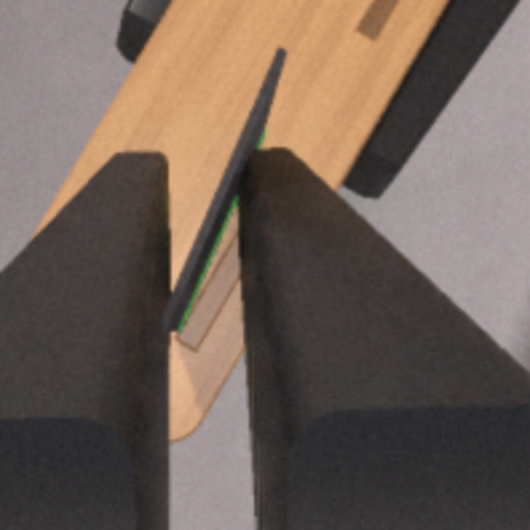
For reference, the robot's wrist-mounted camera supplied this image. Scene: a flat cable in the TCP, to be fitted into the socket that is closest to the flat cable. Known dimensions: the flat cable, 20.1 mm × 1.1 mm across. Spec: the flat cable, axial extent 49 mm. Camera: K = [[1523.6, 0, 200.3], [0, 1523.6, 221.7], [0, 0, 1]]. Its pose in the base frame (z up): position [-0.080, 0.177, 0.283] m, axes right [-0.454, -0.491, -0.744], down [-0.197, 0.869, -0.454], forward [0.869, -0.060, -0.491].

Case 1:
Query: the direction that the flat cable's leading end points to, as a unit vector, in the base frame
[0.85, 0.00, -0.53]
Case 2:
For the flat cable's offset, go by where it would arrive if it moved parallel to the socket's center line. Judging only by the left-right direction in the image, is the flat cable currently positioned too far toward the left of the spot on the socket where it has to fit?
Yes
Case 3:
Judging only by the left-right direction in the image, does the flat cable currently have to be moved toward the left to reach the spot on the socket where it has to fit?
No
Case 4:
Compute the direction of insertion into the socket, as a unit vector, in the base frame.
[0.85, 0.00, -0.53]
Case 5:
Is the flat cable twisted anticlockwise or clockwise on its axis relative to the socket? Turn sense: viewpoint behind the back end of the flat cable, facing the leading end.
anticlockwise
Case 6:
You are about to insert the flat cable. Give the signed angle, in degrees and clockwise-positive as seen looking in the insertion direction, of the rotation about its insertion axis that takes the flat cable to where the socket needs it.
+7°
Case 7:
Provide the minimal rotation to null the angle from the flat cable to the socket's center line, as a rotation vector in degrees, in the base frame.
[0, 0, 0]
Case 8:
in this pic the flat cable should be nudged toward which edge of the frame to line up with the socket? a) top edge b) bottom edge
b
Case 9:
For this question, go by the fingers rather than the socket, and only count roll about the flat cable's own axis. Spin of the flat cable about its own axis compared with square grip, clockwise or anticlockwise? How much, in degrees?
clockwise, 25°
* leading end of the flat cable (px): (217, 235)
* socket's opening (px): (240, 251)
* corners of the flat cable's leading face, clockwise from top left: (252, 139), (263, 143), (181, 332), (171, 327)
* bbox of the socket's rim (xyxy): [176, 154, 302, 349]
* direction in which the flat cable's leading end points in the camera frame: [0.00, 0.07, 1.00]
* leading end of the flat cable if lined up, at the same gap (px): (240, 250)
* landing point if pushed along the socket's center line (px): (217, 236)
